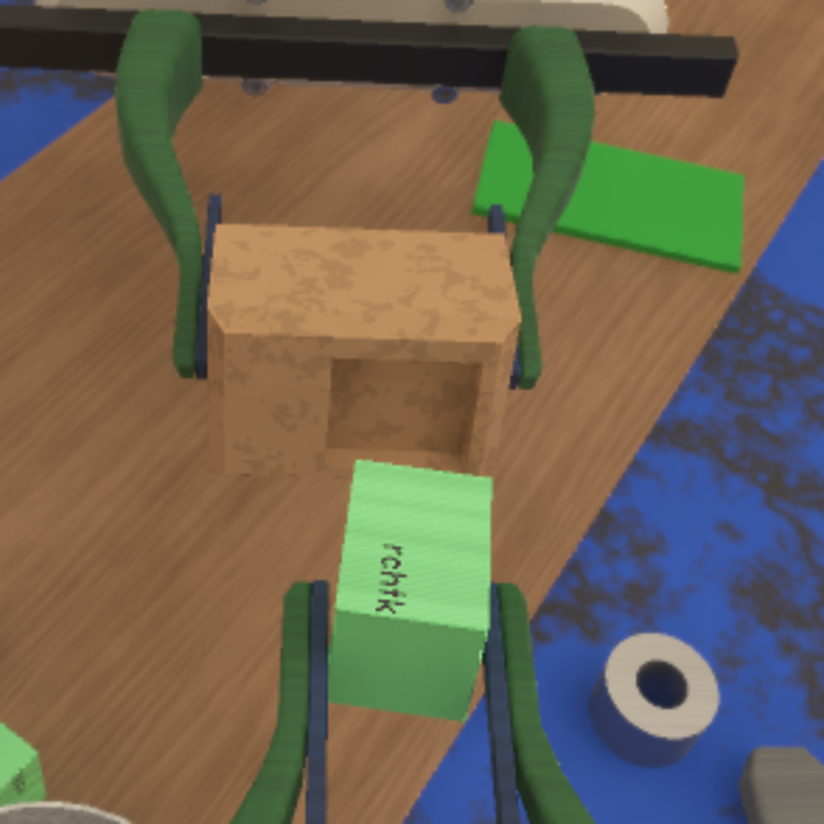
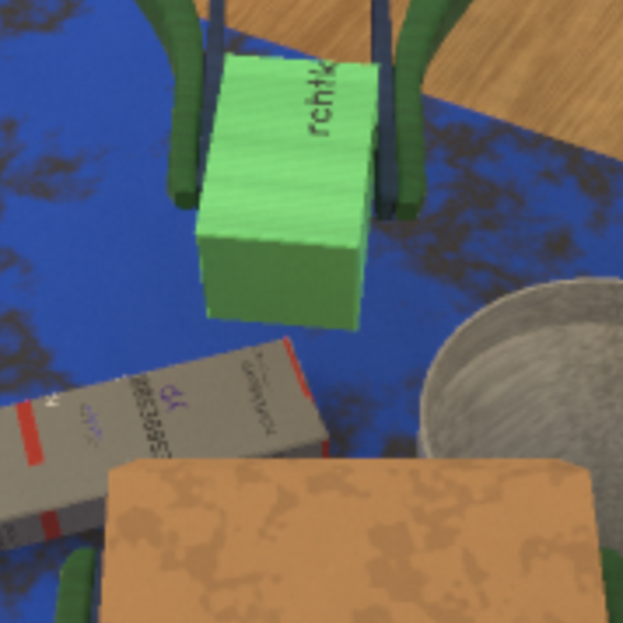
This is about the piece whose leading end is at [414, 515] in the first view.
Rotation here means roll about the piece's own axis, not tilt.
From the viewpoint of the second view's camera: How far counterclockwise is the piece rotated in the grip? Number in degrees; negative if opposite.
5
